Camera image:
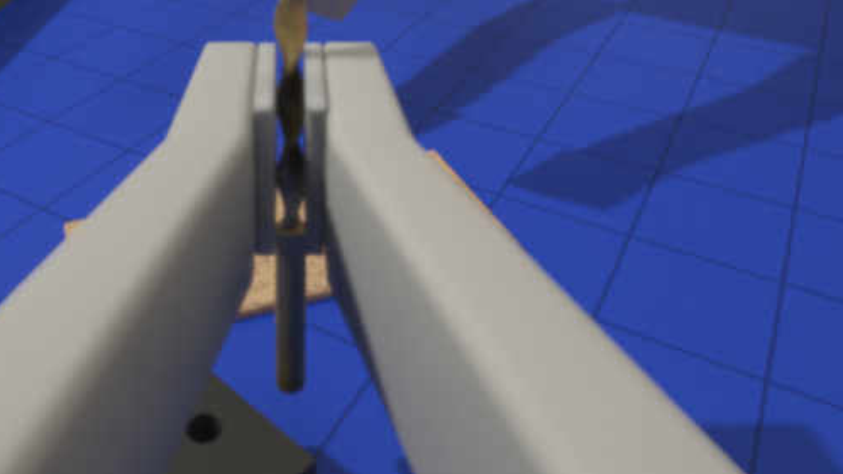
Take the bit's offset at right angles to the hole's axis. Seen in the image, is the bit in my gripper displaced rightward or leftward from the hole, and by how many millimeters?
Rightward, 14.1 mm
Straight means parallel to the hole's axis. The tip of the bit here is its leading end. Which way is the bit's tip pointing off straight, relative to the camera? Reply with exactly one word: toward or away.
toward
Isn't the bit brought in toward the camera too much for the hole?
No
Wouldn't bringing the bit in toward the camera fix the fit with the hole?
Yes
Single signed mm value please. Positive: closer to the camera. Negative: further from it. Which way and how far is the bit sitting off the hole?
-5.8
